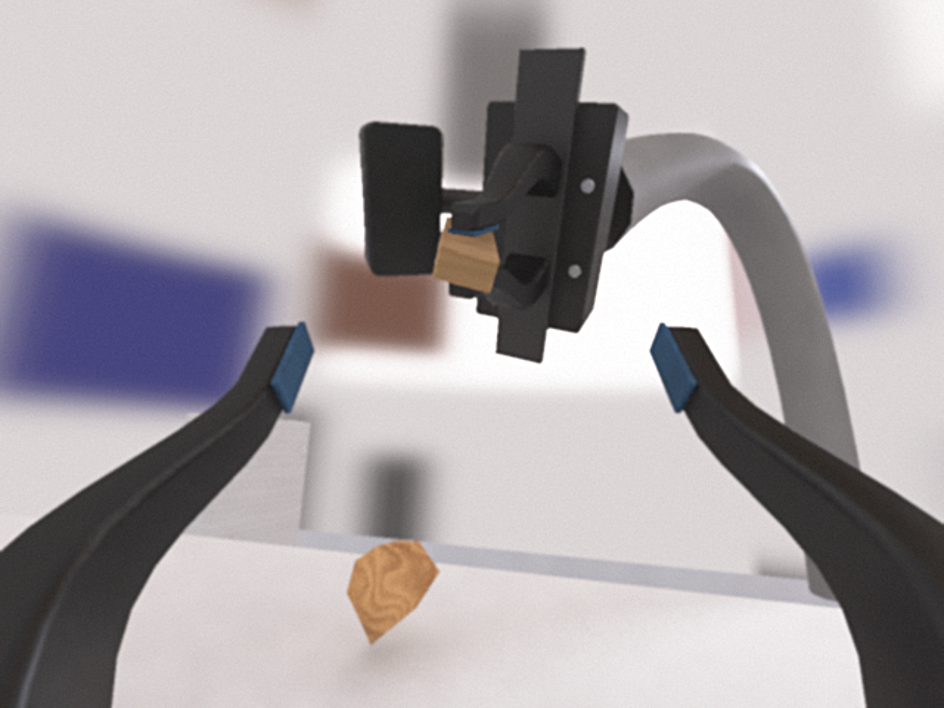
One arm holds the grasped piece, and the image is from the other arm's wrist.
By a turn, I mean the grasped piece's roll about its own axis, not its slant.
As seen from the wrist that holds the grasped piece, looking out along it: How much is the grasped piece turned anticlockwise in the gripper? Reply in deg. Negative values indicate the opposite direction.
13
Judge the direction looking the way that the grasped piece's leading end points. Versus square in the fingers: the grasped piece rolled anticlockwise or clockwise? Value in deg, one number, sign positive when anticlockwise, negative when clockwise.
13
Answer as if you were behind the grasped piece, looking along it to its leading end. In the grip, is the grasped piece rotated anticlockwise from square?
yes
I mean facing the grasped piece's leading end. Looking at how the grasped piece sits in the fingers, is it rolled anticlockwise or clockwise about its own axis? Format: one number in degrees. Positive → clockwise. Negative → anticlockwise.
13
